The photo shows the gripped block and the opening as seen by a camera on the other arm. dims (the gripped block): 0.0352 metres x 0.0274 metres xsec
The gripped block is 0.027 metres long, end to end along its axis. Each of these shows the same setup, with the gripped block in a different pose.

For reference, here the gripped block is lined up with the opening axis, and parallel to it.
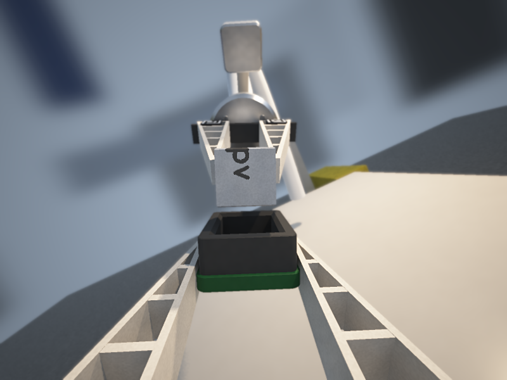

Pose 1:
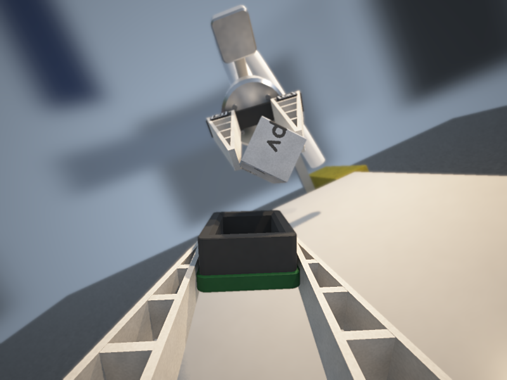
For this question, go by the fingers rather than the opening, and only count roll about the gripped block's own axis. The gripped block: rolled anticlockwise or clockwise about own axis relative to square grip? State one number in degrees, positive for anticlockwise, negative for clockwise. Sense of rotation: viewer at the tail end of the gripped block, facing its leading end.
13

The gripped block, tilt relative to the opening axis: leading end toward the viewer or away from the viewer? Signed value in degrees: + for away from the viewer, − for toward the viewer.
-9

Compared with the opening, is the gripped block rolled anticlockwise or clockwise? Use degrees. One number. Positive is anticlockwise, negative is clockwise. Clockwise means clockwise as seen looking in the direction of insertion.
3

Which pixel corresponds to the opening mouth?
[247, 221]
